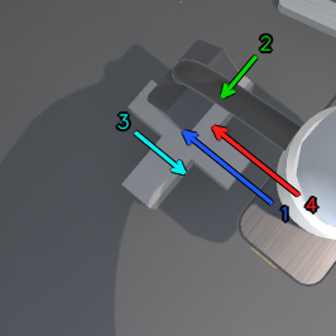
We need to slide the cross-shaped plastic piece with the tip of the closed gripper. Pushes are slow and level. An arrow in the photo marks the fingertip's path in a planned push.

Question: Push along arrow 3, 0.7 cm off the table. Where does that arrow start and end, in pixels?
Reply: From (136, 133) to (183, 172)

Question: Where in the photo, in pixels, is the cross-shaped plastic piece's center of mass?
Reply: (190, 136)

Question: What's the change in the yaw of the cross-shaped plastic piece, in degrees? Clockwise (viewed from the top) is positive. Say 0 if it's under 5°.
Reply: -24
